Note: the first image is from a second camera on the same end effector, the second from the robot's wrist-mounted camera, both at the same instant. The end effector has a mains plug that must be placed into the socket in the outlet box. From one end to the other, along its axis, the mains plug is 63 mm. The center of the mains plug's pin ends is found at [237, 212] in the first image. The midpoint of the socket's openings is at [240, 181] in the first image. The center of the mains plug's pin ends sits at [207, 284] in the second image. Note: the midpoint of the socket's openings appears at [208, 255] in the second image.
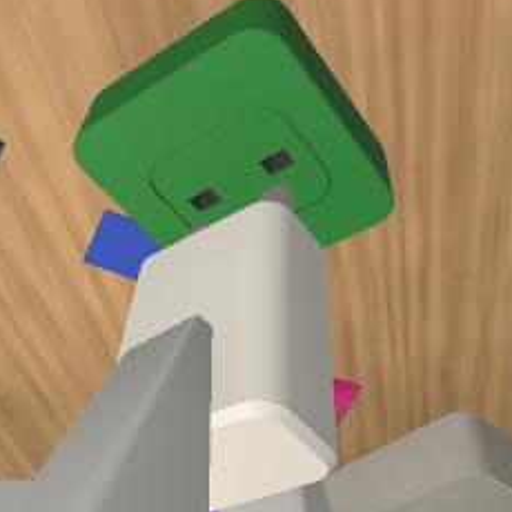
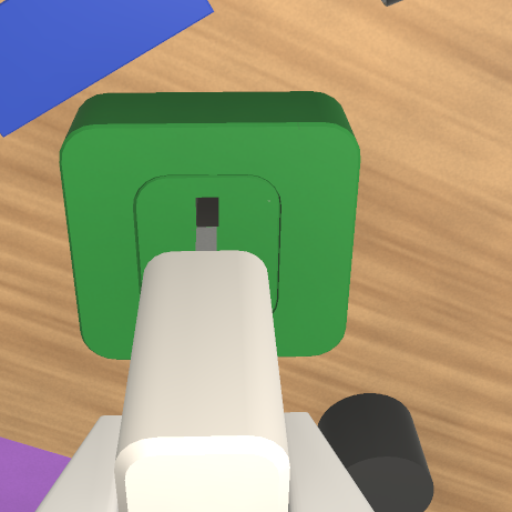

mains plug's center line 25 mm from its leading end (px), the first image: [228, 291]
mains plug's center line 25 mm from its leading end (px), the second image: [206, 362]
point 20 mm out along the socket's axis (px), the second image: [207, 308]
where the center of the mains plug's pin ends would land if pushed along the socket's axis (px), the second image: [208, 255]
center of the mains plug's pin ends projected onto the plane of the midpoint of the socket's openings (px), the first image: [240, 182]

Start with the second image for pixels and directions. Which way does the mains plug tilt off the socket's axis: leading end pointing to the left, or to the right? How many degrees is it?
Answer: 0°

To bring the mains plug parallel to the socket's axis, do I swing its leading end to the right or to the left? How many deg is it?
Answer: 0°
